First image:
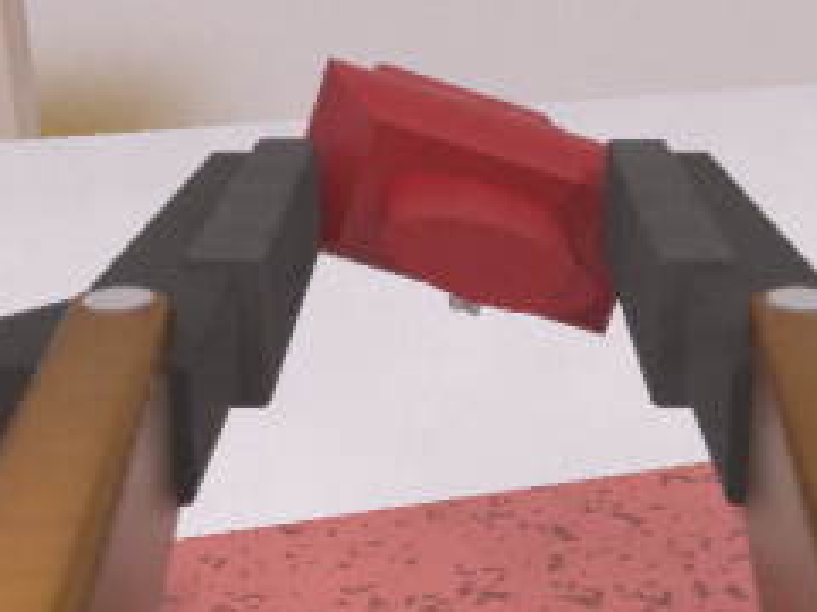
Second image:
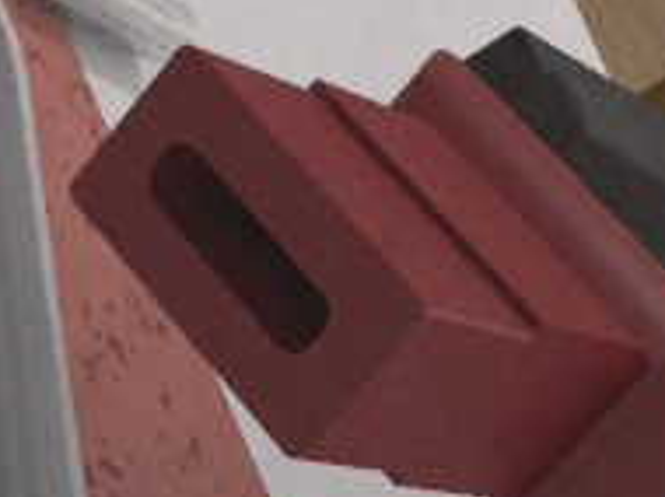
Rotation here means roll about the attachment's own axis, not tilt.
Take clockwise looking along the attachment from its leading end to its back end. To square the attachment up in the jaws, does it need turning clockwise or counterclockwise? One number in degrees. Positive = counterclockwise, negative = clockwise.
-18
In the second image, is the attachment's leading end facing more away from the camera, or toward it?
Toward
